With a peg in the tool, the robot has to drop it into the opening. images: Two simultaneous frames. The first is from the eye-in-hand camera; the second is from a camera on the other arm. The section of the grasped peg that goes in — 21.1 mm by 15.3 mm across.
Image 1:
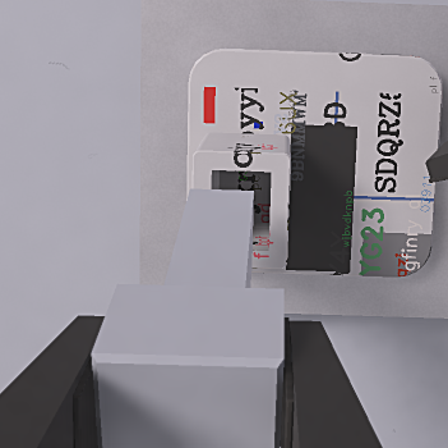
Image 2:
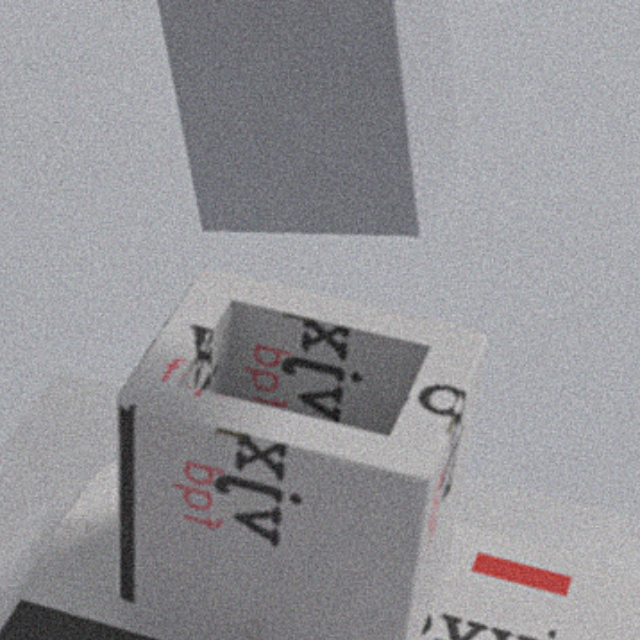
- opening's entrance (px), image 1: [240, 210]
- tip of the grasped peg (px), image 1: [221, 228]
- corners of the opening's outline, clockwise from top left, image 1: [211, 170], [271, 172], [268, 250], [210, 249]
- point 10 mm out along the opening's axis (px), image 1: [238, 220]
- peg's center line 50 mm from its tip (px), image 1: [200, 360]
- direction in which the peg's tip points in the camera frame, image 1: [0.00, -0.37, 0.93]
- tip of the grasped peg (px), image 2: [332, 193]
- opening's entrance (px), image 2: [306, 364]
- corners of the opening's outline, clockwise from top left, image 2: [231, 299], [431, 346], [389, 436], [178, 384]
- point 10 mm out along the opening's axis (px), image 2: [314, 281]
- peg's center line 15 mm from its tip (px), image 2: [311, 45]
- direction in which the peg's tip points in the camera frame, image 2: [0.18, 0.79, 0.59]
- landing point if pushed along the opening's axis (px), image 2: [318, 345]
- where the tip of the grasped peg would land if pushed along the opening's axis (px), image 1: [226, 210]
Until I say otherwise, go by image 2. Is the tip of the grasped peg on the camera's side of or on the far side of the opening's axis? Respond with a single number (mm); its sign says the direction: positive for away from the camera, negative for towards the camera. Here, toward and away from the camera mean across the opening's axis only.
3.5
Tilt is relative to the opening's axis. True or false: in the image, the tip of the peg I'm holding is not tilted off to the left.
True
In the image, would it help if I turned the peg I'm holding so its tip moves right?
No
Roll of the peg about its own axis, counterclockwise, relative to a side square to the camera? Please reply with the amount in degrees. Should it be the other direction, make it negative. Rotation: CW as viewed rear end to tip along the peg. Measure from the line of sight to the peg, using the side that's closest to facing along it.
-21
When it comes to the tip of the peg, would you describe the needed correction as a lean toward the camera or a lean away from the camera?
Away
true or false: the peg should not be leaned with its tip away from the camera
false
